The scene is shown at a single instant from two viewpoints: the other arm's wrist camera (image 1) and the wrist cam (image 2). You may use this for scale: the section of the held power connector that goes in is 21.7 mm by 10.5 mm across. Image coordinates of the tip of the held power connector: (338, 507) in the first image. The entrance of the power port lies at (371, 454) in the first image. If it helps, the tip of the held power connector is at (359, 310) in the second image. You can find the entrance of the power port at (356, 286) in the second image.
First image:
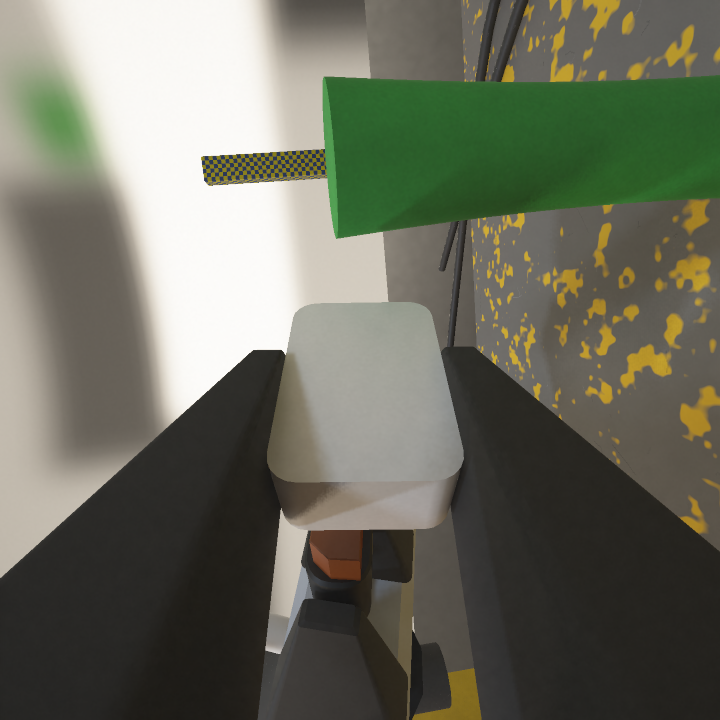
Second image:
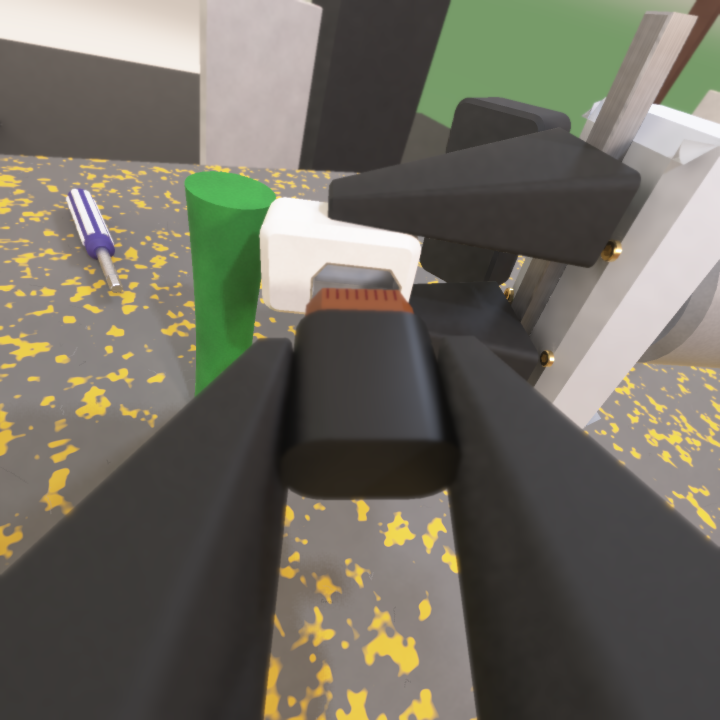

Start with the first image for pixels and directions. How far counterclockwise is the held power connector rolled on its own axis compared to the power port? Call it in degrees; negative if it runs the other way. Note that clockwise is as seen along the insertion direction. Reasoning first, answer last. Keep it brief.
Across its tip, its midline runs from (314, 506) to (362, 508)
Matched to the power port, that would run from (314, 508) to (362, 507)
So it's rolled about 3° counterclockwise
=> 3
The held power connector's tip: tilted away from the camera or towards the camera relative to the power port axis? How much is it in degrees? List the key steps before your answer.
Tip at (338, 507)
30 mm back along its center line: (344, 565)
If it were straight, that would be at (344, 561)
The difference has a component of 4.3 px towards the camera
At about 3.94 px/mm, that's 4.3 / 3.94 = 1.1 mm
Its tail end leans asin(1.1 / 30) = 2° that way, so its tip points away from the camera
=> Away, 2°
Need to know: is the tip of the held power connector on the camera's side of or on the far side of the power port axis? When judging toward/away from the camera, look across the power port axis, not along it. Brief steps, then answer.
The first image: tip at (338, 507), power port at (371, 454)
The second image: tip at (359, 310), power port at (356, 286)
Let g be the gap along the axis, d the offset away from the first image's camera, and s the offset to the right in the first image
s ≈ -7.0 mm
In the first image it looks 11.4 mm out along the axis: 0.56 g - 0.83 d - 0.07 s = 11.4
In the second image it looks 0.6 mm across the axis (right is positive): -0.98 d - 0.18 s = 0.6
Solving: g = 20.5 mm, d = 0.7 mm
=> Far side
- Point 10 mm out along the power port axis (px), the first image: (371, 483)
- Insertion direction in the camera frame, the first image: [-0.02, -0.73, -0.68]
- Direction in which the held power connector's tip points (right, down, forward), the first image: [-0.02, -0.75, -0.66]
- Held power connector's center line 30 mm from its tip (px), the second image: (368, 425)
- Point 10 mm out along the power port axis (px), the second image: (356, 309)
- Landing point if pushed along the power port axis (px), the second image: (358, 262)
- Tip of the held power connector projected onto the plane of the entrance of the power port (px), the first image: (332, 453)
